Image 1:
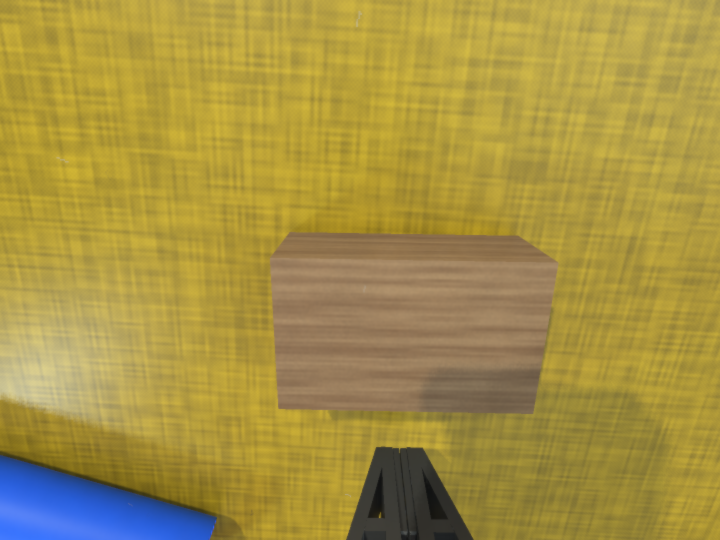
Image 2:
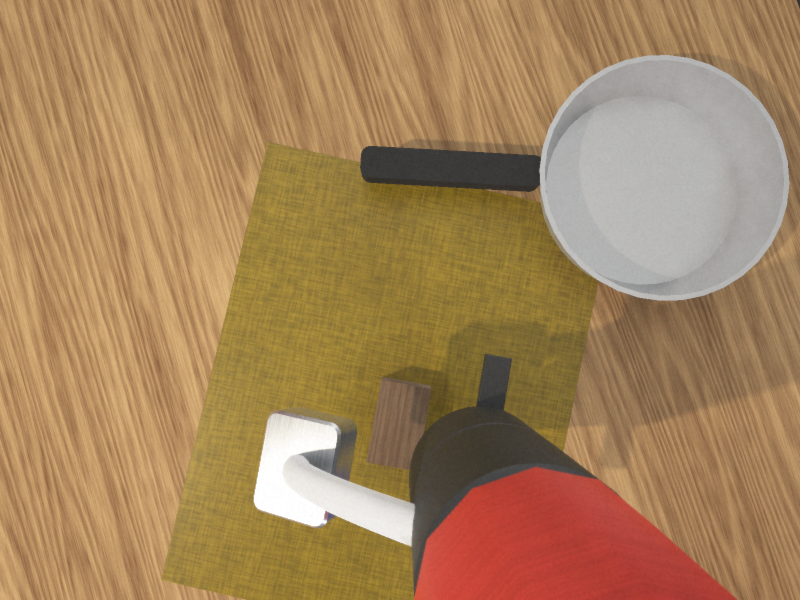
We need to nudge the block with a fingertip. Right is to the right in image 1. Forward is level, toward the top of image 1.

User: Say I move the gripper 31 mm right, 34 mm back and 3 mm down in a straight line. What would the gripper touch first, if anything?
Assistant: Nothing
